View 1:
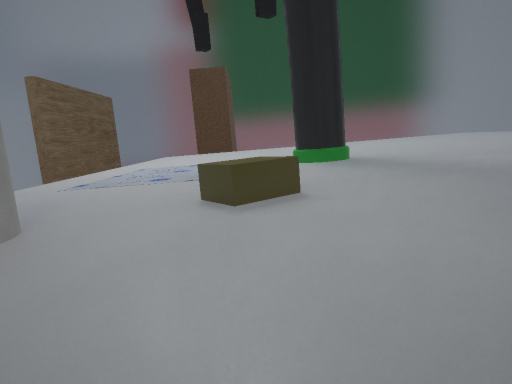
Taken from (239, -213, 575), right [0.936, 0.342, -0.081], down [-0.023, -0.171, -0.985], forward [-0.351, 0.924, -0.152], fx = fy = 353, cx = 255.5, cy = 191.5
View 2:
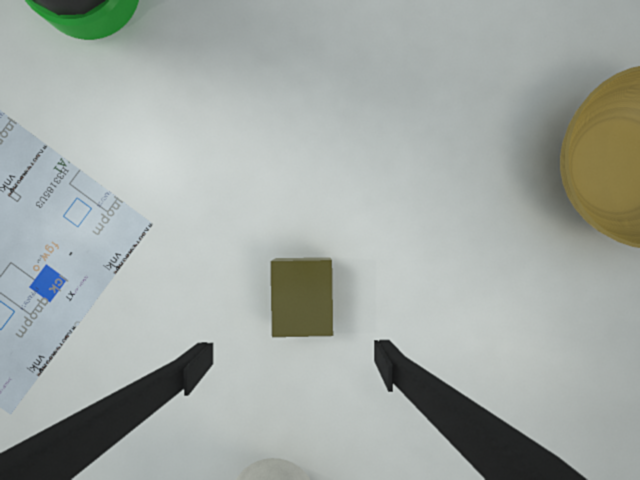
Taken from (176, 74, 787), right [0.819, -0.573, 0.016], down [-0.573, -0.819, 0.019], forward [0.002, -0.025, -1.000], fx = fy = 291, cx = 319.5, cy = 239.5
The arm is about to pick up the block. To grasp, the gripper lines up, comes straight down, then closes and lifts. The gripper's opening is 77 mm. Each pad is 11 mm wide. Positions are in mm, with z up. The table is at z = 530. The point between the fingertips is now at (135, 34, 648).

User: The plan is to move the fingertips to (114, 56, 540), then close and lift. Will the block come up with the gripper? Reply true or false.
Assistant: false
